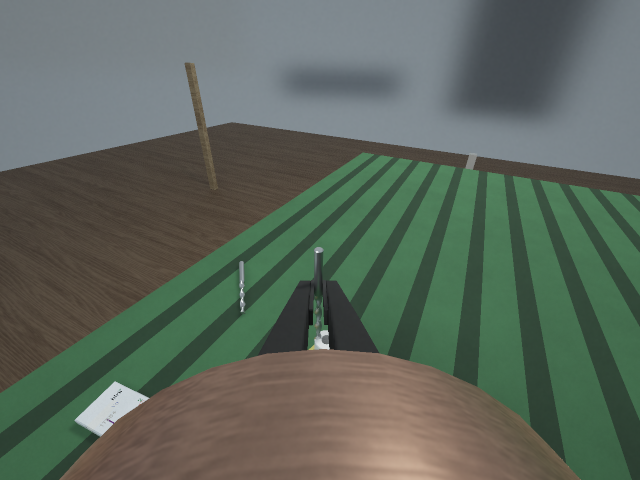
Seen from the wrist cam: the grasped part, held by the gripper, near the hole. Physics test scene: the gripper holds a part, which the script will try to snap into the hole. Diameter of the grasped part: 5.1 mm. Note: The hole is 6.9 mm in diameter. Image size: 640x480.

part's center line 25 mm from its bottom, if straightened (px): [318, 311]
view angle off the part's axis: 37°
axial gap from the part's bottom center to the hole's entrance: 1.3 mm
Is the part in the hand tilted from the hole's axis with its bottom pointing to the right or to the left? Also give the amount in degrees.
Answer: 0°
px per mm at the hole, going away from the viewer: 1.3
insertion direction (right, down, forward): [-0.02, 0.85, 0.52]
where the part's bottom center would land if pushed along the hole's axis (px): [317, 339]
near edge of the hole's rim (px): [326, 344]
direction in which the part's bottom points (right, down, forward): [-0.02, 0.85, 0.53]
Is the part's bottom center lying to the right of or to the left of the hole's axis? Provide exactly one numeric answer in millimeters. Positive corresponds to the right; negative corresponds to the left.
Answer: -5.8
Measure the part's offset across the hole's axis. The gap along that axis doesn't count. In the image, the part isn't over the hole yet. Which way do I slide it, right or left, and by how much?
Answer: Right, 5.8 mm
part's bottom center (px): [317, 337]
